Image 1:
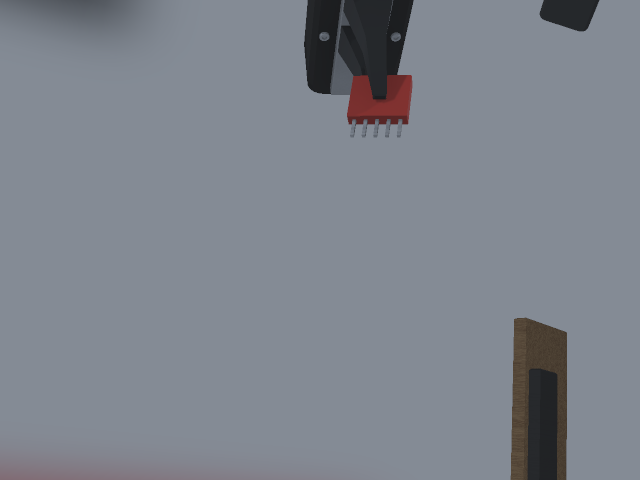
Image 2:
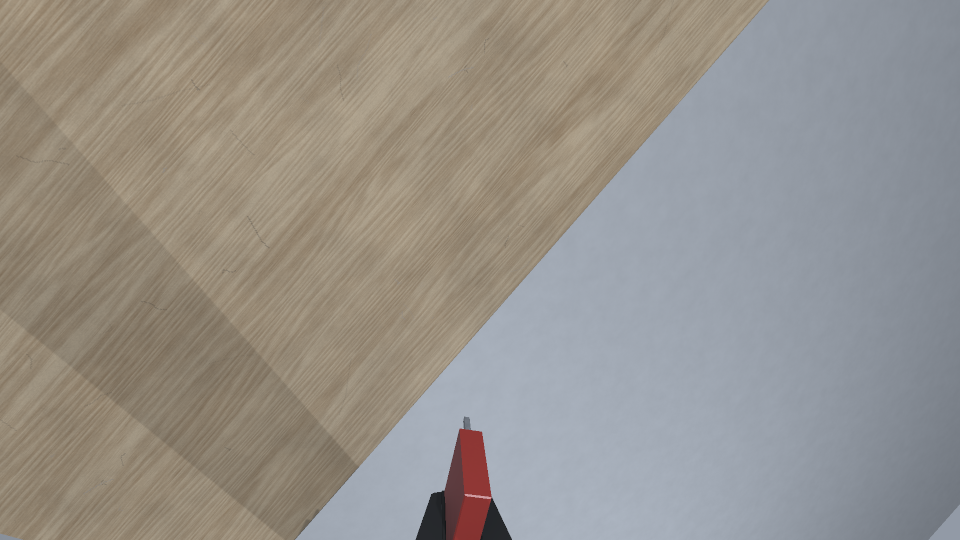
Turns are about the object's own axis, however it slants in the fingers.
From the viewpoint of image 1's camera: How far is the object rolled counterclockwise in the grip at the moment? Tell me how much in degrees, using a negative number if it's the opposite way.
14
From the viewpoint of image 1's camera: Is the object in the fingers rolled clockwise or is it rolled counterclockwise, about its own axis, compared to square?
Counterclockwise
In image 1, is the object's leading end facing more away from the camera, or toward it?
Toward
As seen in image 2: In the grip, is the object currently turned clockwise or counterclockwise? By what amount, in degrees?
Clockwise, 14°
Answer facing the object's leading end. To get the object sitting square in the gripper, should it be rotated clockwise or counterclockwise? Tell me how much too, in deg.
Clockwise, 14°
